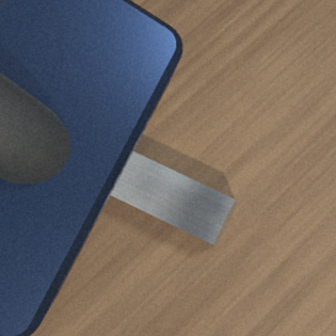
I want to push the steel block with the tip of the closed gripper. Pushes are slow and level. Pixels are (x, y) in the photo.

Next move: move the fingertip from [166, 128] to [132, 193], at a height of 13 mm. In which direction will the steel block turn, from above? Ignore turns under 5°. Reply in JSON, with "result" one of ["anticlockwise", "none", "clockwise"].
{"result": "anticlockwise"}
